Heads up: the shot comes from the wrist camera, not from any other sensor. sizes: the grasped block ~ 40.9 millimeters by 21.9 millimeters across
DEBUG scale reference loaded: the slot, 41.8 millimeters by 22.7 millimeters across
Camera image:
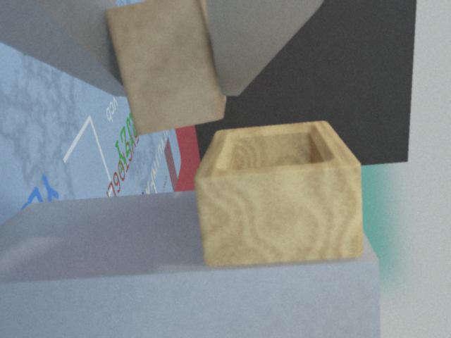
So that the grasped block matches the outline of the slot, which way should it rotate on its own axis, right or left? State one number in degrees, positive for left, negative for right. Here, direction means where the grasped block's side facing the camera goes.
3.0
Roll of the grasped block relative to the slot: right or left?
Right
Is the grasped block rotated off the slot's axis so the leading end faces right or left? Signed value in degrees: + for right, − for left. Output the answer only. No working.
5.5
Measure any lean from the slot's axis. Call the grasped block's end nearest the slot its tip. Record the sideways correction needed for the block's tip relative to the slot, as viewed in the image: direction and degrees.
Left, 5.5°
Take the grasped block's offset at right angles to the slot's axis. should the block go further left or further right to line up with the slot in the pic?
further right
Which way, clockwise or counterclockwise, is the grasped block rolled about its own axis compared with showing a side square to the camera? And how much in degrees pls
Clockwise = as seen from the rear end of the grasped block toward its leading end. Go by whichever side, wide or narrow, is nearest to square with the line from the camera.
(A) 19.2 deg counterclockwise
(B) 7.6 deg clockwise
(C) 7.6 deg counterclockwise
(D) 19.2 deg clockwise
B
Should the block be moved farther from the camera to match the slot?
No
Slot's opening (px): (272, 143)
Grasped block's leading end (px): (187, 114)
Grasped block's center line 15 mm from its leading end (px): (175, 61)
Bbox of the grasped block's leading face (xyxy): [134, 97, 226, 136]
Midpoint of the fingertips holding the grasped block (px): (178, 73)
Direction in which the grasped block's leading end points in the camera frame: [0.20, 0.94, 0.26]
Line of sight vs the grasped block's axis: 82.3 deg
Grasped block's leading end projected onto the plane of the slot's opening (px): (190, 143)
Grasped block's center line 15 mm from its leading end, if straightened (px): (180, 60)
